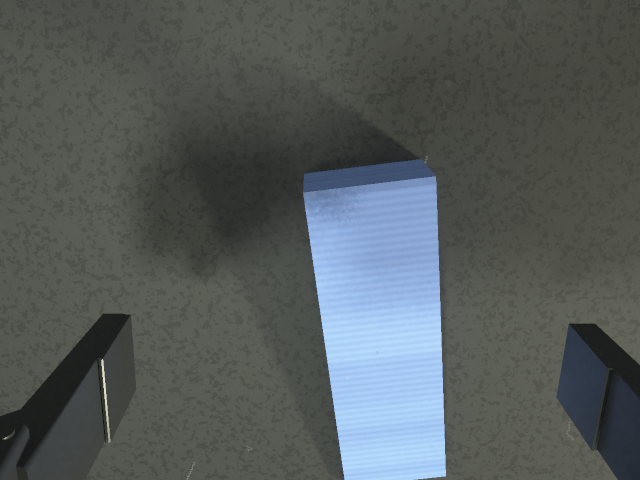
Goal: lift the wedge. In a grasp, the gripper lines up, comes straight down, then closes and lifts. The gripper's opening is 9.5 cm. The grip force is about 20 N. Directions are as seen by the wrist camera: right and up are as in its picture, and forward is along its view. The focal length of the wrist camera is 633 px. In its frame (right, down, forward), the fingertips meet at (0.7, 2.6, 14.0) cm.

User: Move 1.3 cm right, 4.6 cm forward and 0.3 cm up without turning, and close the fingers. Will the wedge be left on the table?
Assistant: No

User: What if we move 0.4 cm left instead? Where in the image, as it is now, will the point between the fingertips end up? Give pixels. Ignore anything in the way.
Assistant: (330, 356)

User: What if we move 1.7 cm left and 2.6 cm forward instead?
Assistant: (281, 338)

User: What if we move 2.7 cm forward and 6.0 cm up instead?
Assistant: (344, 110)

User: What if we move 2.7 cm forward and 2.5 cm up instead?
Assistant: (344, 243)

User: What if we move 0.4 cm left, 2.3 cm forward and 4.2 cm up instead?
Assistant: (331, 176)

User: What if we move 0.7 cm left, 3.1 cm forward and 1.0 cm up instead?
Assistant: (317, 297)
